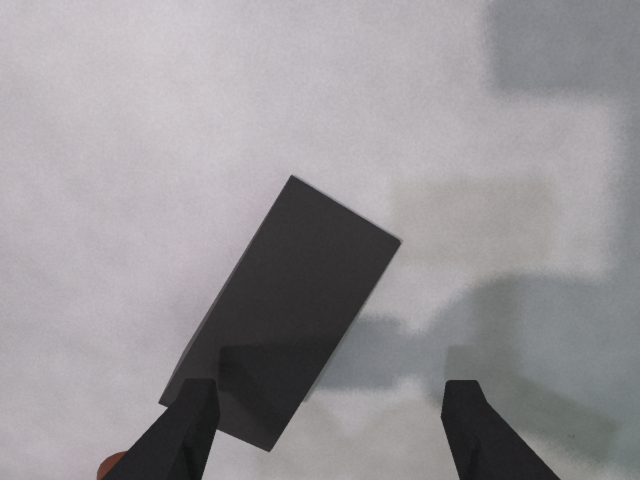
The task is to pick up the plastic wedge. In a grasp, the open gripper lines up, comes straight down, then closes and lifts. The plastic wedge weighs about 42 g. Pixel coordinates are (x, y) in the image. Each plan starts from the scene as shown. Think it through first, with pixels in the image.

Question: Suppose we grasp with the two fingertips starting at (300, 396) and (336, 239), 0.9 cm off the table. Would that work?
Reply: Way in: a finger hits the plastic wedge at (273, 443).
Answer: No.

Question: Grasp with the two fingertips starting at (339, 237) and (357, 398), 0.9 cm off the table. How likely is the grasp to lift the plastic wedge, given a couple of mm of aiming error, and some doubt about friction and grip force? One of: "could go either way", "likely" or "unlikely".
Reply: Way in: clear.
The fingers overlap it by 0.5 cm from their tips.
They meet a corner or a slope.
That's too steep for friction to hold.
Answer: unlikely
